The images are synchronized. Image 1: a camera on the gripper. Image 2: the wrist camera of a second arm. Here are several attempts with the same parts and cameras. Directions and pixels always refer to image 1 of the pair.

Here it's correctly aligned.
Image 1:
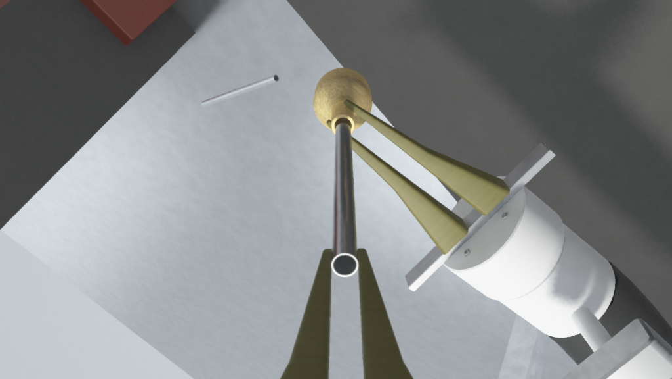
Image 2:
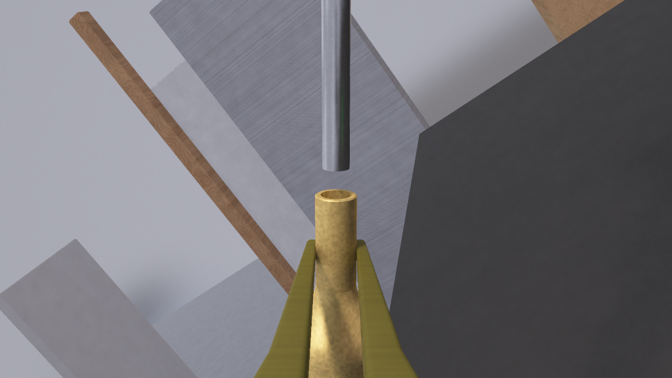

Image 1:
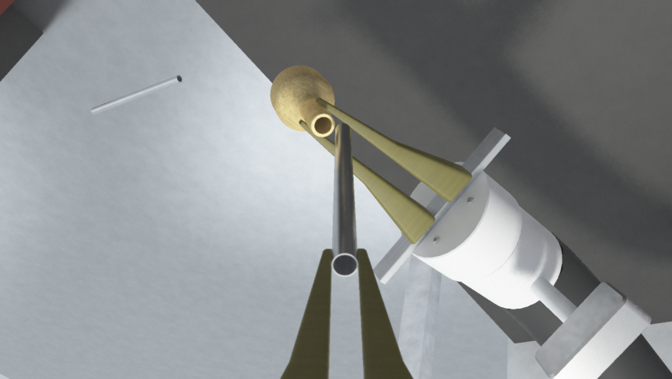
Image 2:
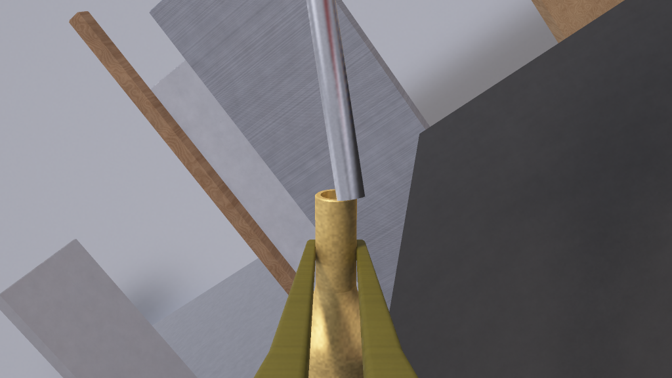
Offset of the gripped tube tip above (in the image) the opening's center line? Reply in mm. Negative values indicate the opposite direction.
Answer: -3.2

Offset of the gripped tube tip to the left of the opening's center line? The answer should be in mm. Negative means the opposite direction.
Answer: -10.7

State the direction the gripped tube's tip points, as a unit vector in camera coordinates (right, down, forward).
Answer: [0.01, -0.38, 0.92]

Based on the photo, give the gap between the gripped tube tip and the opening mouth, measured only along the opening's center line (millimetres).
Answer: 1.8 mm

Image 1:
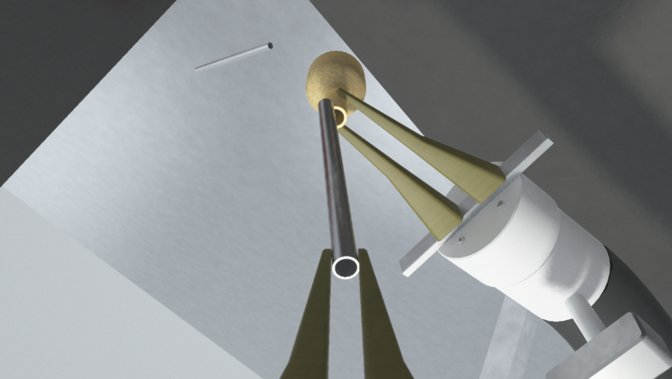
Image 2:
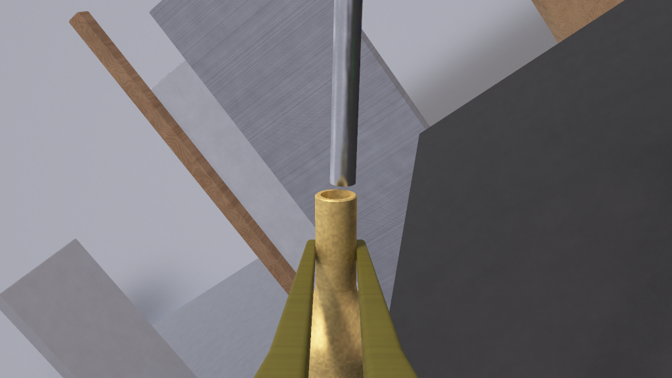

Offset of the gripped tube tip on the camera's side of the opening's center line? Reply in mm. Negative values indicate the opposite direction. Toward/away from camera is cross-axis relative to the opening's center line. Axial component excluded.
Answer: 7.0

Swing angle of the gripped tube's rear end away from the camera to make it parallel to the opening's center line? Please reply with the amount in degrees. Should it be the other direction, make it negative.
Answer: -1

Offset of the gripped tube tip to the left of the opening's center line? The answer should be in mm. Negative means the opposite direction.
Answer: 5.4

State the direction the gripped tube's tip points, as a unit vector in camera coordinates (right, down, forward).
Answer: [-0.06, -0.48, 0.88]

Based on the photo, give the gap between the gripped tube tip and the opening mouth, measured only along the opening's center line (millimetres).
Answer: 1.7 mm

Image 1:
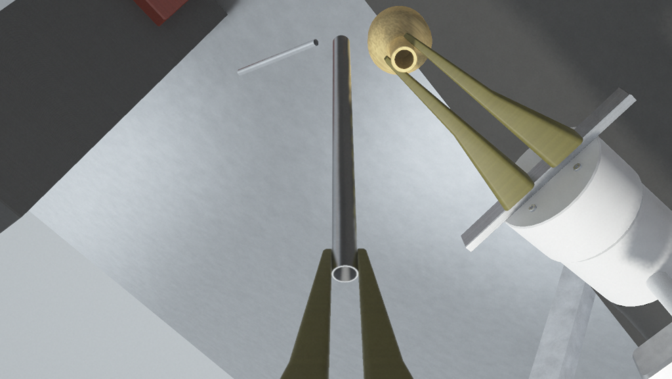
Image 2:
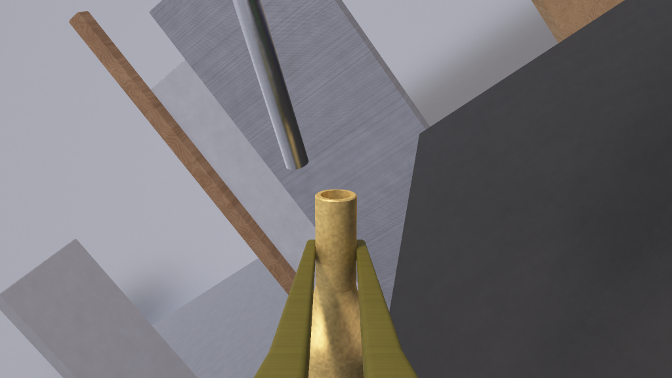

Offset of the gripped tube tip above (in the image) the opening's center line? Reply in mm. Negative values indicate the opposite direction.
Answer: 8.4

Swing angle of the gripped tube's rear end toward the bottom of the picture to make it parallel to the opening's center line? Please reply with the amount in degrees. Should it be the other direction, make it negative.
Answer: -20

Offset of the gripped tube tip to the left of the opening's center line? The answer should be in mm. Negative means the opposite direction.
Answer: 31.9

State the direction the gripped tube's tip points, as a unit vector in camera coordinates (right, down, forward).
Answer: [0.00, -0.69, 0.73]

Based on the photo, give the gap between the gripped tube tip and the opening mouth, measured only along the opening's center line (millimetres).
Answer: 3.0 mm

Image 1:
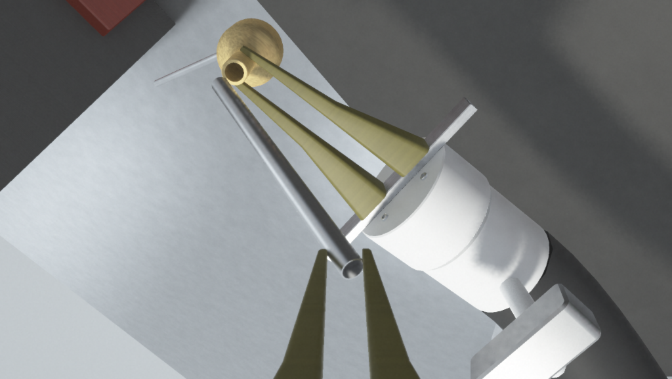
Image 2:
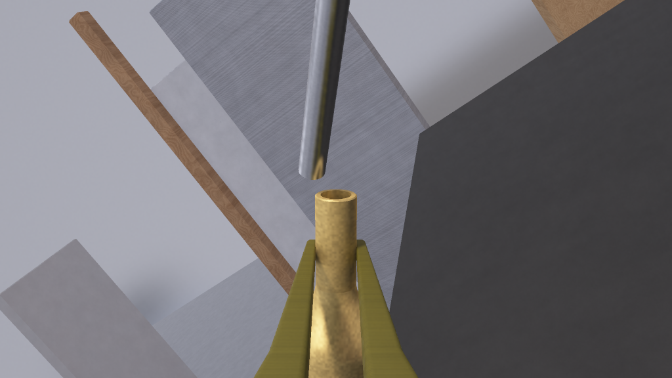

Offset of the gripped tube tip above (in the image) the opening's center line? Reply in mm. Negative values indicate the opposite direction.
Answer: -4.8

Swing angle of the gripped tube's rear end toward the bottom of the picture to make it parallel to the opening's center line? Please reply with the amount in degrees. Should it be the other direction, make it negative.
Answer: -12

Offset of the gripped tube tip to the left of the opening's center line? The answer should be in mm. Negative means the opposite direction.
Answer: 6.2

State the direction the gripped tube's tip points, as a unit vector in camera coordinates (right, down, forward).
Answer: [-0.43, -0.53, 0.73]

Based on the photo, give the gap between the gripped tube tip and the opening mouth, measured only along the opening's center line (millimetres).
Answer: 7.5 mm
